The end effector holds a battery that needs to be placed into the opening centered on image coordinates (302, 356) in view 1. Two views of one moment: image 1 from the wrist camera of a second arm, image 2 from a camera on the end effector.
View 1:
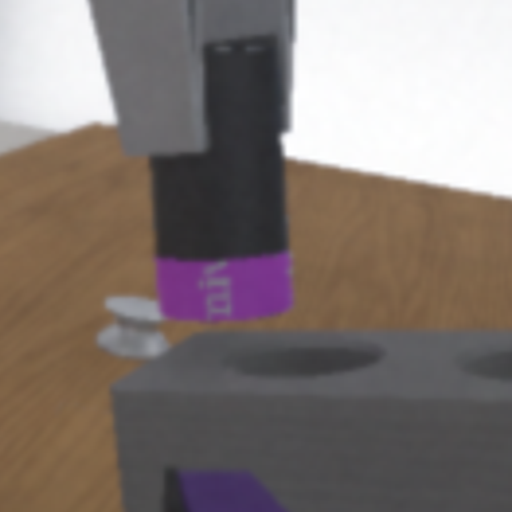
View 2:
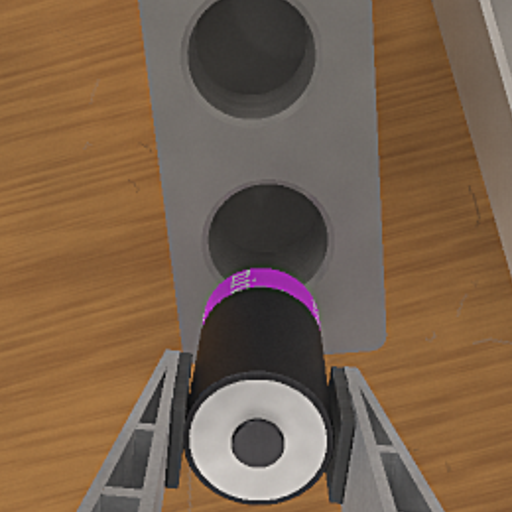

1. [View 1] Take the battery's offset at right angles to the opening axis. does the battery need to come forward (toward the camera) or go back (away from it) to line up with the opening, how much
forward, 7.8 mm
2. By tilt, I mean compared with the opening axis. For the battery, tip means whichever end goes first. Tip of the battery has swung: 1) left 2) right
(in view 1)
1
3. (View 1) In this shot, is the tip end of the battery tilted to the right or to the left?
It's tilted to the left.
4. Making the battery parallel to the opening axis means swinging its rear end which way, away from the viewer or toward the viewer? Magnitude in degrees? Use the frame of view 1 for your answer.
1 degree toward
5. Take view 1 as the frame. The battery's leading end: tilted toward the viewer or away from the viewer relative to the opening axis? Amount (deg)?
1 degree toward
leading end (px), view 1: [225, 310]
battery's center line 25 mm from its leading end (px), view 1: [217, 182]
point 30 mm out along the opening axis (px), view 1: [288, 198]
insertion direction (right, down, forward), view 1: [0.11, 0.99, 0.11]
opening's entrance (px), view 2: [268, 243]
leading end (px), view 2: [261, 321]
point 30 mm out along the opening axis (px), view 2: [271, 296]
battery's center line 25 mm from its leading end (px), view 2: [259, 373]
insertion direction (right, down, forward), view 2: [0.01, -0.32, 0.95]
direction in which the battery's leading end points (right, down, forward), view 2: [0.04, -0.29, 0.96]
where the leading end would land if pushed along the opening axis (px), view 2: [260, 306]
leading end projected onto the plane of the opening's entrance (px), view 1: [229, 352]
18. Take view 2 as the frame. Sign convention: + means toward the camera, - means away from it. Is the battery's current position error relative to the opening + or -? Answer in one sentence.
The error is -.
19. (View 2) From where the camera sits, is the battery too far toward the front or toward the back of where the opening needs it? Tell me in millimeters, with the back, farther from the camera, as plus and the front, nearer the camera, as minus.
+15.6 mm
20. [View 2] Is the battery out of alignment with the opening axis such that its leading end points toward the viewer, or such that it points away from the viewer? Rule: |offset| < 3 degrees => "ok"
ok
